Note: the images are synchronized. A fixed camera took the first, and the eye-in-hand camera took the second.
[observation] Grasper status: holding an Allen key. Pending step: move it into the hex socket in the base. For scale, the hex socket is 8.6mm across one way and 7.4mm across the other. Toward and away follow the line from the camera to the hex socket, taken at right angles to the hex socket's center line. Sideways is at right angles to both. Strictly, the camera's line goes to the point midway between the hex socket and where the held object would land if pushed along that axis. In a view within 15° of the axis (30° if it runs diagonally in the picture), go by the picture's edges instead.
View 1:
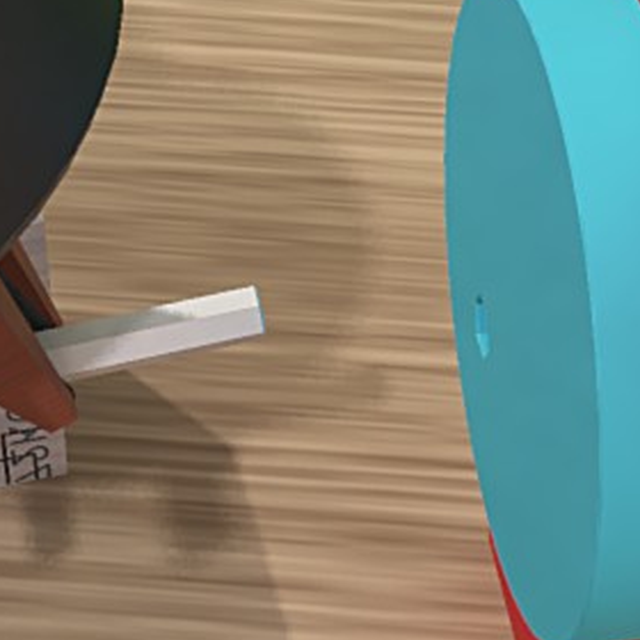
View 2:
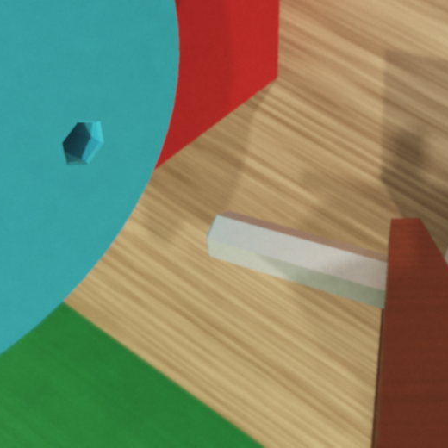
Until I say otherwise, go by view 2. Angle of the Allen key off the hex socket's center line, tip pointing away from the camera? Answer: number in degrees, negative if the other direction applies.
-2
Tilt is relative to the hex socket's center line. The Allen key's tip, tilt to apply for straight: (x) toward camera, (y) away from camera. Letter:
y
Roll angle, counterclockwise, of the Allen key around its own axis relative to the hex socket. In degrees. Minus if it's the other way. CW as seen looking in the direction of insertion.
1
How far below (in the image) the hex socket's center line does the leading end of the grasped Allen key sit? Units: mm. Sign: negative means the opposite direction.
4.9
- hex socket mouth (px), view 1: [481, 326]
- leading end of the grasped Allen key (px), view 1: [261, 312]
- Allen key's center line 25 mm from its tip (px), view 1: [84, 350]
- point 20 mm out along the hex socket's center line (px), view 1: [341, 340]
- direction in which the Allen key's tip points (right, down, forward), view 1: [0.97, -0.20, 0.12]
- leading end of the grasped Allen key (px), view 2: [216, 232]
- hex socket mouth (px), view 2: [83, 142]
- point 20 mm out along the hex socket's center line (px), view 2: [172, 180]
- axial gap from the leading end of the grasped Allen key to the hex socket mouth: 30.7 mm
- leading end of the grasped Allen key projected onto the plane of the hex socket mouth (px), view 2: [76, 170]
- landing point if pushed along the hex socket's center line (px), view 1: [476, 290]
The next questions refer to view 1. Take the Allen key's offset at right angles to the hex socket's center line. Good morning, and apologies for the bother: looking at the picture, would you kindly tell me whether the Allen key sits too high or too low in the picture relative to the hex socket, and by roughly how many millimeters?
Too high, by 5.1 mm
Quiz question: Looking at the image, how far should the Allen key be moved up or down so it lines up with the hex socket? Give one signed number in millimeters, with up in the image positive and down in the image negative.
-5.1 mm
